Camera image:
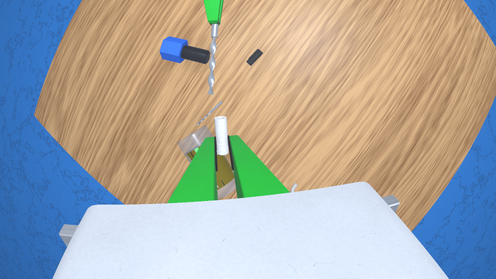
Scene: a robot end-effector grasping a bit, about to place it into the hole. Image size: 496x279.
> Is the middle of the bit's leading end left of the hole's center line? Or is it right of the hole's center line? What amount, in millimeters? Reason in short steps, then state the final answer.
Leading end at (210, 94), hole at (220, 117)
Gap along the axis ≈ 16.4 mm
Pushed straight in, it lands at (212, 122)
Its miss has a component of 8.1 px left
Scale that way ≈ 1.67 px/mm
Offset = 8.1 / 1.67 = 4.9 mm
Final answer: left, 4.9 mm
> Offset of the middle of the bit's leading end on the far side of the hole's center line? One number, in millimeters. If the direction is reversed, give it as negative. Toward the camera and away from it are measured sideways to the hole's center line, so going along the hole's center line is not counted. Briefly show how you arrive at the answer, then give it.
Leading end at (210, 94), hole at (220, 117)
Gap along the axis ≈ 16.4 mm
Pushed straight in, it lands at (212, 122)
Its miss has a component of 3.6 px towards the camera
Scale that way ≈ 0.48 px/mm
Offset = 3.6 / 0.48 = 7.5 mm
Final answer: -7.5
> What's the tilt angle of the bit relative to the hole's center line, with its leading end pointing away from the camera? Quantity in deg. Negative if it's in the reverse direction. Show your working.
If it were straight, the bit would be seen about 80° from end-on
It's seen about 87° from end-on
Its tail end leans 87 - 80 = 7° away from the camera, so its leading end points towards the camera
Final answer: -7
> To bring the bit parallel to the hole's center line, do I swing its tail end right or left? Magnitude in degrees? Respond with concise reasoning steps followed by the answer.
Leading end at (210, 94)
30 mm back along its center line: (213, 41)
If it were straight, that would be at (207, 40)
The difference has a component of 6.0 px right
At about 1.82 px/mm, that's 6.0 / 1.82 = 3.3 mm
Its tail end leans asin(3.3 / 30) = 6° that way, so its leading end points left
Final answer: left, 6 degrees
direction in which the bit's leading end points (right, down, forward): [-0.06, 0.97, 0.24]
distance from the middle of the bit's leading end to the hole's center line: 9.0 mm
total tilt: 10 degrees
